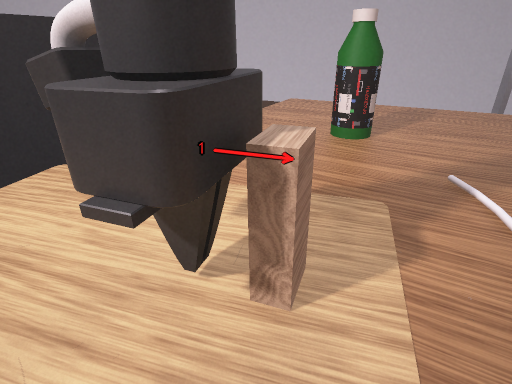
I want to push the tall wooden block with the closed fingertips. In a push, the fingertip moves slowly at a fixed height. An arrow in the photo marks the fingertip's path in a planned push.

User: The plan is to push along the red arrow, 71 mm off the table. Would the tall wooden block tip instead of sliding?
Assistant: Yes
